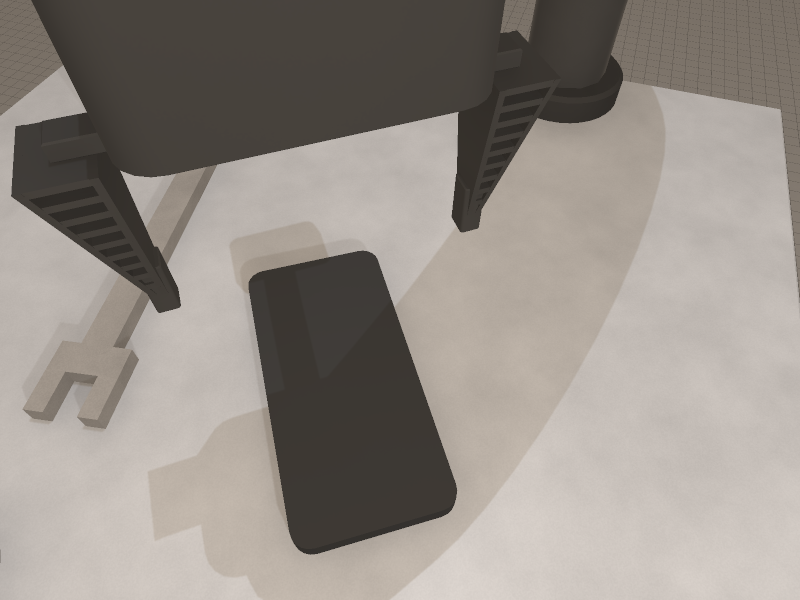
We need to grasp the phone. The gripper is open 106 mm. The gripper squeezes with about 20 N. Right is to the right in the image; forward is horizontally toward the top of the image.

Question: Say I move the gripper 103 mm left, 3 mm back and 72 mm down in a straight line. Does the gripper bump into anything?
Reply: No.
